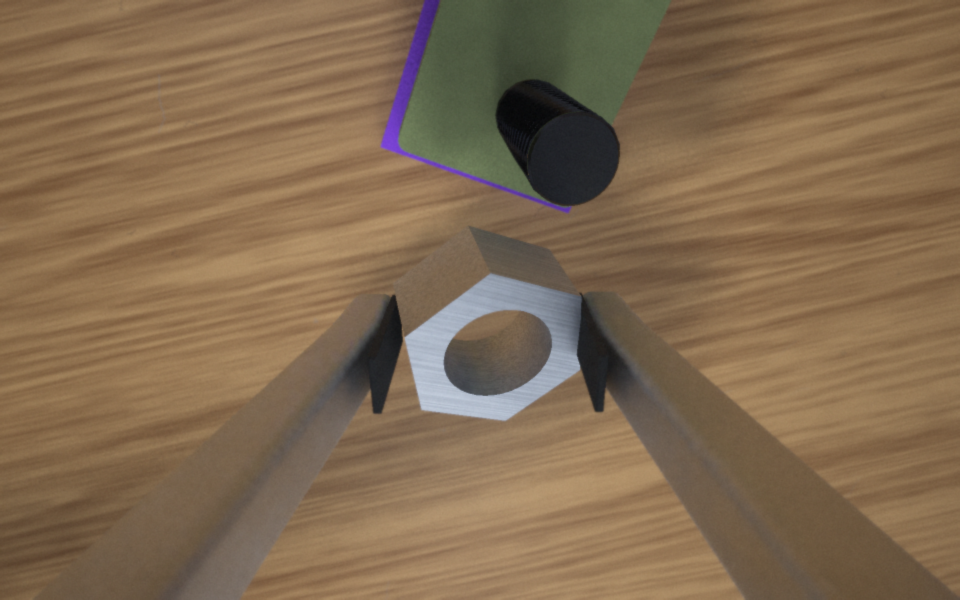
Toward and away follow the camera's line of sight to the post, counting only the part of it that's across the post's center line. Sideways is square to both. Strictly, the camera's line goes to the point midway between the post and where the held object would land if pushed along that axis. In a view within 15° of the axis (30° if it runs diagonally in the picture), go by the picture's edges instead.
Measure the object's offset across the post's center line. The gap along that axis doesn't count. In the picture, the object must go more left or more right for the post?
More right

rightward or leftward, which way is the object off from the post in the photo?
leftward

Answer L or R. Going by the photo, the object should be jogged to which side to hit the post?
R

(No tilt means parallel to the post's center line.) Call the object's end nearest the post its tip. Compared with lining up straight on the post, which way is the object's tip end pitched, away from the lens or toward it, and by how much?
Toward the lens, 10°

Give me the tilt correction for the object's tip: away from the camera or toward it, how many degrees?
Away from the camera, 10°

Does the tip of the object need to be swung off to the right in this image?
Yes.

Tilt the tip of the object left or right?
Right

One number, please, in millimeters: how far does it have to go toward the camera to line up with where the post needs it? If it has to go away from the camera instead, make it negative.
+18.0 mm
